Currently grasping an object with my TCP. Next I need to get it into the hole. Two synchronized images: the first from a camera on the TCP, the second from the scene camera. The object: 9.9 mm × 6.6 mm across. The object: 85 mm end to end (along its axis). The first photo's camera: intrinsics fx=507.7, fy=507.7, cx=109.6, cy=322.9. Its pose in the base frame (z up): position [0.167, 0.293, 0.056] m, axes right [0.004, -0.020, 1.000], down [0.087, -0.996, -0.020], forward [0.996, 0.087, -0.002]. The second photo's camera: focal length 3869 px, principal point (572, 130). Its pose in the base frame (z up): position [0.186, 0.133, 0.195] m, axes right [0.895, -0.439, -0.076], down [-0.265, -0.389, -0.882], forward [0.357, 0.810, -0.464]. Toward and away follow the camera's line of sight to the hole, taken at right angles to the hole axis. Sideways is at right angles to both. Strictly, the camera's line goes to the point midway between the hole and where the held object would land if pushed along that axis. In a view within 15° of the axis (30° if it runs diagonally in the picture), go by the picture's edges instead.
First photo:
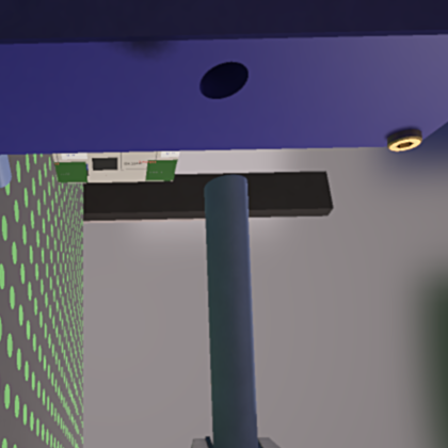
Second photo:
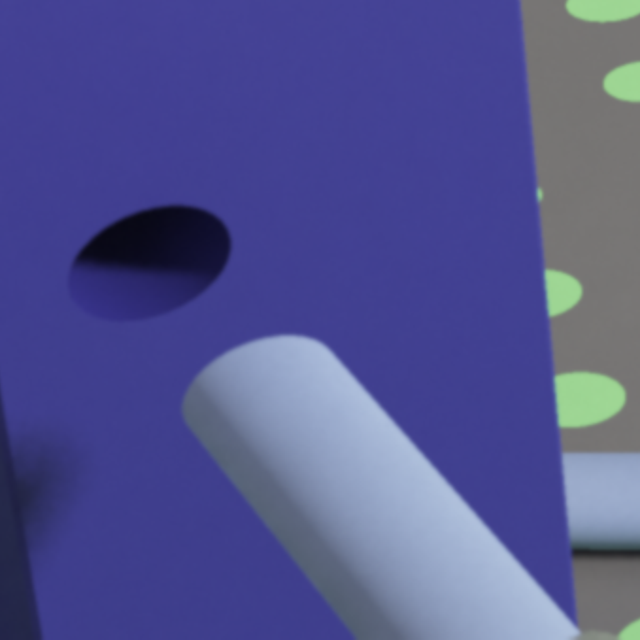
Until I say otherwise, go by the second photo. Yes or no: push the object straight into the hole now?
Yes. It's lined up and straight, so push it straight in.

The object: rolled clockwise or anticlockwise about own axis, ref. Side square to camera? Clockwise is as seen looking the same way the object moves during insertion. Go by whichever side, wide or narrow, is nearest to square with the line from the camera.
Clockwise

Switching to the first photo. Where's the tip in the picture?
(225, 186)

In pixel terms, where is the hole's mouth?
(223, 81)

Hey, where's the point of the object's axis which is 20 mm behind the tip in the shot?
(229, 308)

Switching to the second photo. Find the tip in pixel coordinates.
(259, 388)

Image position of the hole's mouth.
(150, 263)

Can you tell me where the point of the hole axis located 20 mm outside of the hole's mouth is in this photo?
(268, 404)

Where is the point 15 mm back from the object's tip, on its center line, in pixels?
(358, 506)

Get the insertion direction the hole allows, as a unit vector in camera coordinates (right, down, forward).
[-0.44, -0.39, 0.81]

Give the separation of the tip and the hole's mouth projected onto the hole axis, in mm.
17.6 mm

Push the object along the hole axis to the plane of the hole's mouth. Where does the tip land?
(156, 266)

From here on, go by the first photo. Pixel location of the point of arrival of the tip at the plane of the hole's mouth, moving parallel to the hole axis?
(221, 83)
